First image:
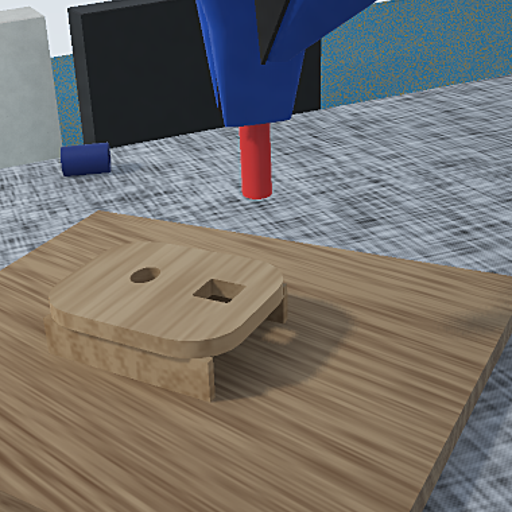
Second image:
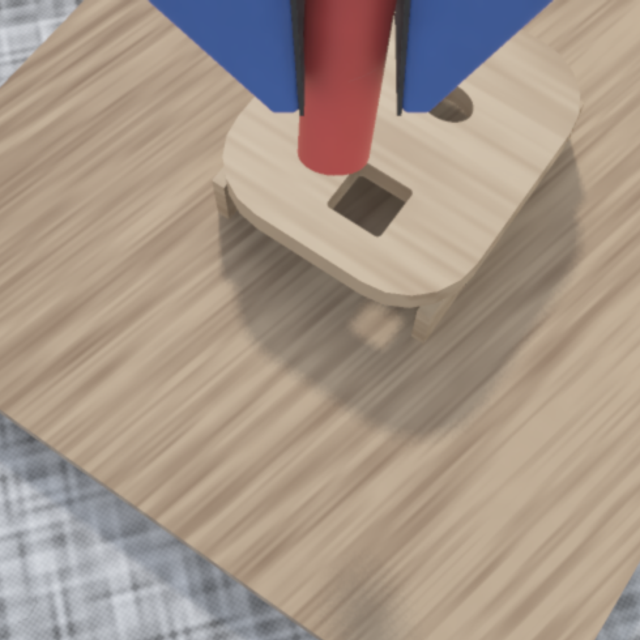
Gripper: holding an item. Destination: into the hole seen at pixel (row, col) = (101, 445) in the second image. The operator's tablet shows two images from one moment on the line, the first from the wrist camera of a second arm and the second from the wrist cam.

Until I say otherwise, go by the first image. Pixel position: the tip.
(257, 192)
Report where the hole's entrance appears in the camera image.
(145, 275)
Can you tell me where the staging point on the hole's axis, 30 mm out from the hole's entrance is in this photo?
(137, 190)
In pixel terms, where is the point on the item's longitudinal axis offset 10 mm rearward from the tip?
(255, 158)
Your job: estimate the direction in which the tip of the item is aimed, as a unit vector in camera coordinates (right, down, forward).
[0.13, 0.92, 0.38]
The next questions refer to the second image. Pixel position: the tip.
(333, 153)
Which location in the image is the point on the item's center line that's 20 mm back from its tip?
(342, 75)
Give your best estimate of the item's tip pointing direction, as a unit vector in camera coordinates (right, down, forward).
[-0.08, 0.34, 0.94]
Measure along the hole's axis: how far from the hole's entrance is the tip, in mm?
34.0 mm
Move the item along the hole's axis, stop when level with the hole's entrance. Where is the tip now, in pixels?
(331, 250)
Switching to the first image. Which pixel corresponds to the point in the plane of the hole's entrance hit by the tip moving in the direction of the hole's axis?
(260, 298)
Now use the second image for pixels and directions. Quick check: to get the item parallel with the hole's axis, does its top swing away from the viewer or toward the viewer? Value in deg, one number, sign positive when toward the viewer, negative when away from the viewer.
1
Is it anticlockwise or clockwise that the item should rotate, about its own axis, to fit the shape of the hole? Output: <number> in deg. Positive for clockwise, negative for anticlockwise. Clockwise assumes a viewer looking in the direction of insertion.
34
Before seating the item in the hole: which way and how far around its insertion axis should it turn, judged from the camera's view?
clockwise 34°
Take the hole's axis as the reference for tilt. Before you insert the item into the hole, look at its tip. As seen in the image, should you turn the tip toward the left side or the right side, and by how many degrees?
The right side, 3 degrees
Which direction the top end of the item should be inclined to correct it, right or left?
It should be inclined to the left.
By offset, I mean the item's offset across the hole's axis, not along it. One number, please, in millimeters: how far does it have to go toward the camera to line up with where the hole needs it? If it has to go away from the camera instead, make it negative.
-36.5 mm
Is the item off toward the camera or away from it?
toward
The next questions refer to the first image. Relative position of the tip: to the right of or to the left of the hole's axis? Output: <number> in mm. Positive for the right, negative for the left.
35.1
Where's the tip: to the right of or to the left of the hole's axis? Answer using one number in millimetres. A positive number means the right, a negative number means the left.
35.1
